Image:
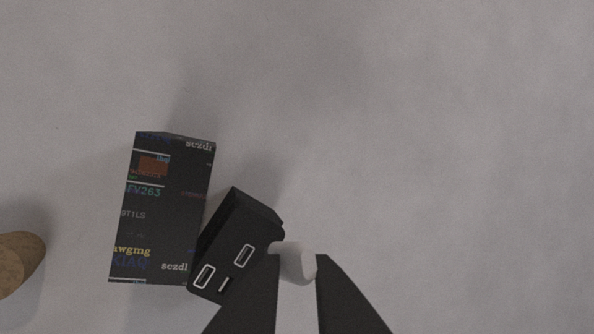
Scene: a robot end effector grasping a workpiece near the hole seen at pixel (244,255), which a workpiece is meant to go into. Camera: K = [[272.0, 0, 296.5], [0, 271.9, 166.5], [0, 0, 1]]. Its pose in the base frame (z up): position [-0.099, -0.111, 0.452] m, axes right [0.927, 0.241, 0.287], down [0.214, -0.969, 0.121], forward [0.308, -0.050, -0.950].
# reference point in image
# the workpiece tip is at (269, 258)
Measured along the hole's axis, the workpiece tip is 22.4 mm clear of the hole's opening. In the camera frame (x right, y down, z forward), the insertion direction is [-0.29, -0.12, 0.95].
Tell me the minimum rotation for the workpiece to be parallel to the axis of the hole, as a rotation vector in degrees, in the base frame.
[23, -5, 0]

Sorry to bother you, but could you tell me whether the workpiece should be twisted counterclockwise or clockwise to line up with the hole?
Clockwise

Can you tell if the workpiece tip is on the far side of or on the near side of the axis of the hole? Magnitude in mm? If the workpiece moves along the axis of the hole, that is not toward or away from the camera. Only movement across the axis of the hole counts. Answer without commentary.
3.8 mm to the near side

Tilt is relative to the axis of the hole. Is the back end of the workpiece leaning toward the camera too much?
Yes

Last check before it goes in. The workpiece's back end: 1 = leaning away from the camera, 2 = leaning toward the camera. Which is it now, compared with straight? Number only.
2

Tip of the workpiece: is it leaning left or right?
Left.

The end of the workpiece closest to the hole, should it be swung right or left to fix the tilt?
It should be swung right.

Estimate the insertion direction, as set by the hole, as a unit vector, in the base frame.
[0.00, 0.00, -1.00]
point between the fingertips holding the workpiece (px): (297, 259)
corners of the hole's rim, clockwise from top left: (246, 244), (253, 248), (242, 266), (234, 262)
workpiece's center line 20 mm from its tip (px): (283, 260)
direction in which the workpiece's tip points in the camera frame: [-0.44, 0.24, 0.86]
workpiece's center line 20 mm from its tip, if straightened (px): (277, 276)
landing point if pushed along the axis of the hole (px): (262, 242)
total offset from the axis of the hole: 13.2 mm
